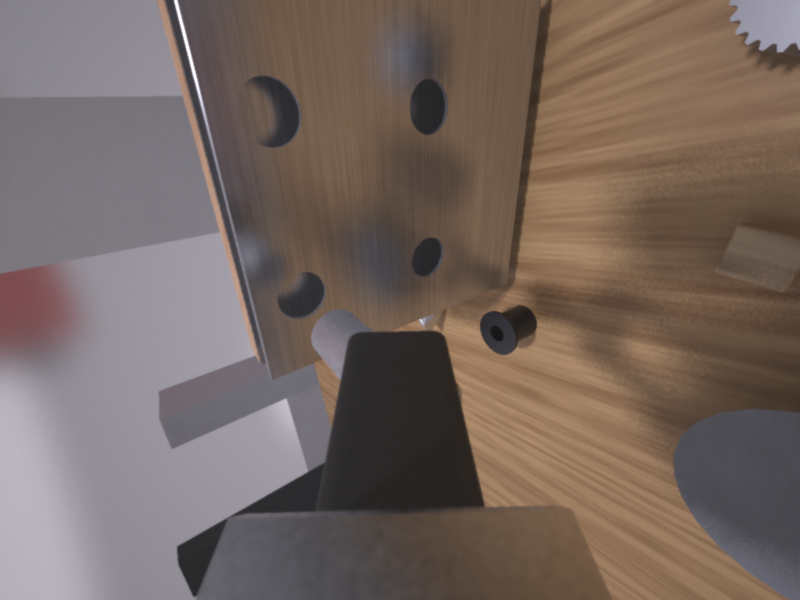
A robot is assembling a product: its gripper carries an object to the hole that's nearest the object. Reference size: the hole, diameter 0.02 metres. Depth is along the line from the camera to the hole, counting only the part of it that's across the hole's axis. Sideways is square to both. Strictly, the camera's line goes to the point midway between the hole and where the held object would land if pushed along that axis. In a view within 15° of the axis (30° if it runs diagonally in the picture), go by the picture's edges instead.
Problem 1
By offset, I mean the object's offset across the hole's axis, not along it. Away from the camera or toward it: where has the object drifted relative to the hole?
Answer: Toward it
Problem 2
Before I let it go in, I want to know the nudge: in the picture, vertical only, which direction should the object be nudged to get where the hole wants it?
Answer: Up
